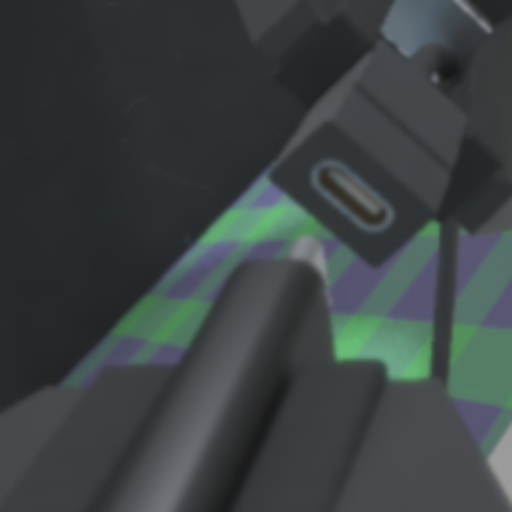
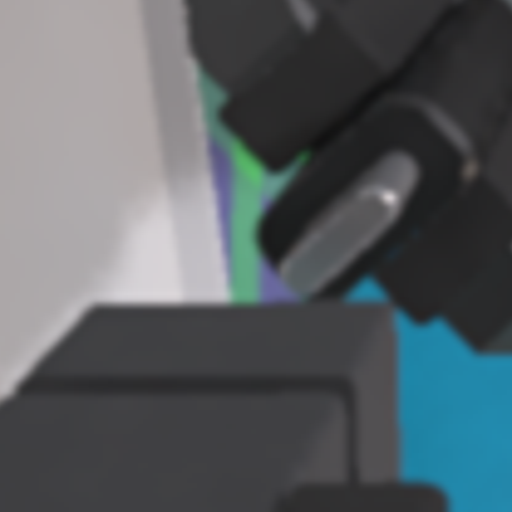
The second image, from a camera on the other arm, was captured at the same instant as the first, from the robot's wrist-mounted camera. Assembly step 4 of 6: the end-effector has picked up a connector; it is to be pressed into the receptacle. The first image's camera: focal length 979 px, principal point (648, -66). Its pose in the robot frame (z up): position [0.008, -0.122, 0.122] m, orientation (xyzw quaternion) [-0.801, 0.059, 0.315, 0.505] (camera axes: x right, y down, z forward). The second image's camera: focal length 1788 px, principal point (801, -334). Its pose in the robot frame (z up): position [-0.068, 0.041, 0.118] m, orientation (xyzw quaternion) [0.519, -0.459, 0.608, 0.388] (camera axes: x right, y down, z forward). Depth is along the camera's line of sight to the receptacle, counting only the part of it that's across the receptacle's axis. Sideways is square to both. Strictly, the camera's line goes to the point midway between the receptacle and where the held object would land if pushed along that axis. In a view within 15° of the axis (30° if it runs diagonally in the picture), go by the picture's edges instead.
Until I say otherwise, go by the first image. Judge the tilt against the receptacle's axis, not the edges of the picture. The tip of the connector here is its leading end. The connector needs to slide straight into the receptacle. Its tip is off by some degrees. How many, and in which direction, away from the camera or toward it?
2.2 degrees, toward the camera.
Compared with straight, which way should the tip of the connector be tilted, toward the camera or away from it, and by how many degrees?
Away from the camera, 2.2°
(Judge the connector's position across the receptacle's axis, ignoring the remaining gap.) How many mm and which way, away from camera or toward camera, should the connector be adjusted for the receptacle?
1.7 mm away from the camera.
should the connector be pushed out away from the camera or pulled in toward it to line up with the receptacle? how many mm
pushed out away from the camera, 1.7 mm
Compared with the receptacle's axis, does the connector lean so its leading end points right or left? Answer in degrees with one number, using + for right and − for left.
-1.5
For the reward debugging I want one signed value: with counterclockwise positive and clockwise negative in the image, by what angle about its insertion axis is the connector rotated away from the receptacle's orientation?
-42.1°
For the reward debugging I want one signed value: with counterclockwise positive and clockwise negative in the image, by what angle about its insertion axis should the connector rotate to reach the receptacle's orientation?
42.1°
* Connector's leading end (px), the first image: (312, 274)
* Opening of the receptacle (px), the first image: (352, 196)
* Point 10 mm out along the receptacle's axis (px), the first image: (324, 251)
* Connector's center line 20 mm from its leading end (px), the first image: (227, 459)
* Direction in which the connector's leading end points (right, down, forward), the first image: [-0.03, -0.31, 0.95]
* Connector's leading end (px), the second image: (337, 243)
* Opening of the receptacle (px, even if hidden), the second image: (243, 395)
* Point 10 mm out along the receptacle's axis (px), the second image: (300, 310)
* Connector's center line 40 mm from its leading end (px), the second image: (450, 64)
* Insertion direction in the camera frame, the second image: [-0.01, 0.07, -1.00]
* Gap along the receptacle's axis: 15.7 mm
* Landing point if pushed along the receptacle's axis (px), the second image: (253, 365)
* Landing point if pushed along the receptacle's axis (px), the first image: (358, 183)
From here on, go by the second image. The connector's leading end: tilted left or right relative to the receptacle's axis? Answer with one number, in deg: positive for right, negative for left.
0.8
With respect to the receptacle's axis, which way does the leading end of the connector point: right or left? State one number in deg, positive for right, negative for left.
0.8
